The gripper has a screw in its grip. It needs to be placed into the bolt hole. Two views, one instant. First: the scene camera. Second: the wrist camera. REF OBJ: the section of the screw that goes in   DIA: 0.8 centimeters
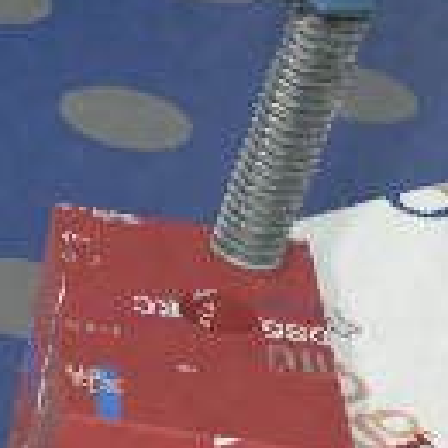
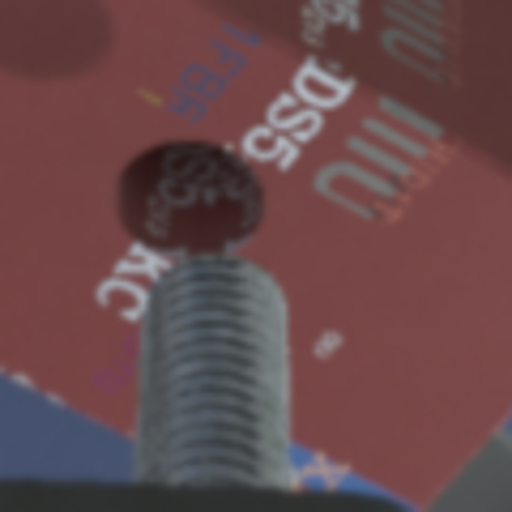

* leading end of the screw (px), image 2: (214, 309)
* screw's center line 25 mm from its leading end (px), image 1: (316, 52)
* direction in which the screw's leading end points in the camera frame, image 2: [-0.05, -0.36, 0.93]
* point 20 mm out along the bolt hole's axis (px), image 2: (162, 451)
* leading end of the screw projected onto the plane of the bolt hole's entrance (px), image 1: (228, 322)
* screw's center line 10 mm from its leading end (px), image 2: (212, 426)
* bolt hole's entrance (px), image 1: (218, 312)
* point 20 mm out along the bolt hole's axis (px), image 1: (254, 154)
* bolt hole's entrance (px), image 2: (189, 200)

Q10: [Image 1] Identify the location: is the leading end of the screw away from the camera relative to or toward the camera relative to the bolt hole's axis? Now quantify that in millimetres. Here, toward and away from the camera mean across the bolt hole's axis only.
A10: toward, 1.5 mm

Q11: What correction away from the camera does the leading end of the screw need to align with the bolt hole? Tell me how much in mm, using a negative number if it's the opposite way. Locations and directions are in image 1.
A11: +1.5

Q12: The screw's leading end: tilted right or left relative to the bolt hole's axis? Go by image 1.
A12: left

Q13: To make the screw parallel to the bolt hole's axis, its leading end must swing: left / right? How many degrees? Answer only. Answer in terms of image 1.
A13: right, 6°
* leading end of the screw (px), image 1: (244, 252)
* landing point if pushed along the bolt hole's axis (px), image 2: (223, 203)
